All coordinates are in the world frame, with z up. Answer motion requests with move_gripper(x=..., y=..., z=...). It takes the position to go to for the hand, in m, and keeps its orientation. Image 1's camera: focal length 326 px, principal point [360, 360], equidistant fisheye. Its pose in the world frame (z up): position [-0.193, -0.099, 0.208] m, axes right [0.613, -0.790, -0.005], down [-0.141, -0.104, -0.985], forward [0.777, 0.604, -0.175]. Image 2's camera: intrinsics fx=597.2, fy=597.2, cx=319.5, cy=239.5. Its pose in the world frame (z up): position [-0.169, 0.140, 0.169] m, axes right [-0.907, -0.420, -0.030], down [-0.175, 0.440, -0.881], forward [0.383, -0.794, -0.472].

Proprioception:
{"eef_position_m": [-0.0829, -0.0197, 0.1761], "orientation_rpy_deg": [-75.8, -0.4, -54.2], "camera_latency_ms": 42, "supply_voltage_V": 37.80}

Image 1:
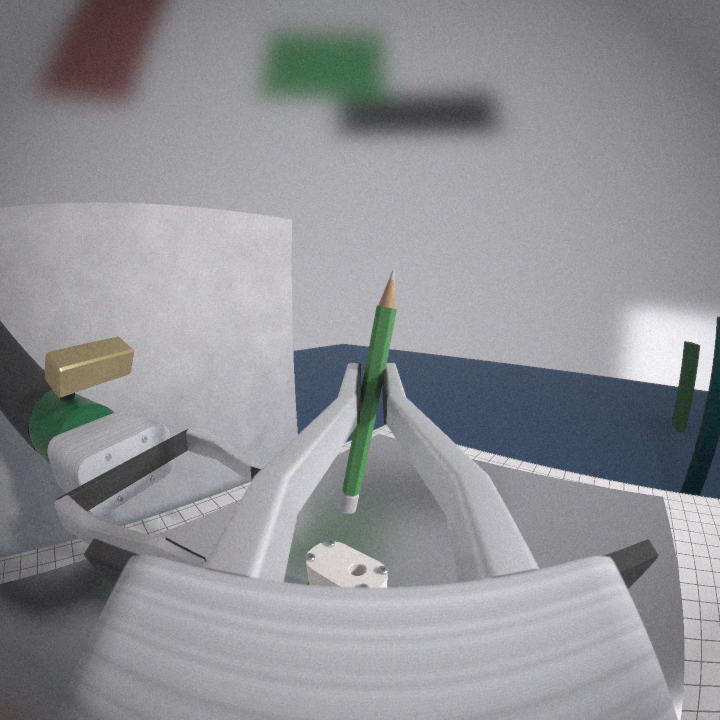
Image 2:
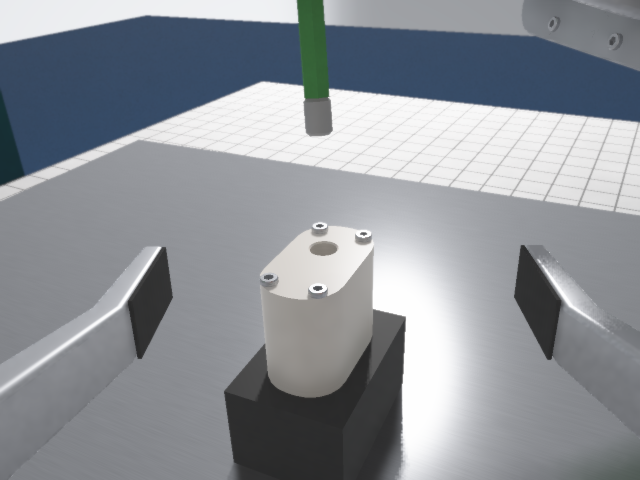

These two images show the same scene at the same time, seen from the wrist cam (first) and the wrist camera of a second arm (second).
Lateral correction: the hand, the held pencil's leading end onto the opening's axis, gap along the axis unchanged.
move_gripper(x=-0.0810, y=-0.0240, z=0.1761)
